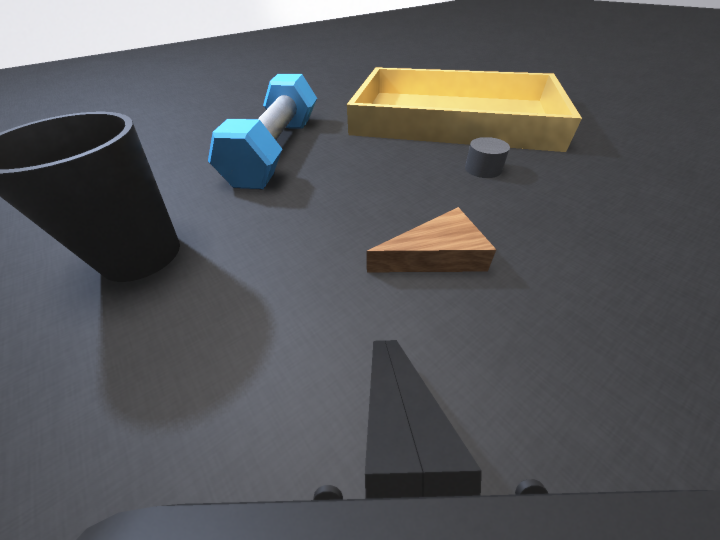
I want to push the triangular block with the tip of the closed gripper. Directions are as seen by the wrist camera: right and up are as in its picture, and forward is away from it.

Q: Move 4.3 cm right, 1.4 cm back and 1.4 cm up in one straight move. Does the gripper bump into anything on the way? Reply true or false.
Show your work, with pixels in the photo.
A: Path of the gripper's tip: [384, 344] to [482, 319]
Height above the table: 1.1 cm to 2.9 cm
Nothing is in the way.
Answer: false
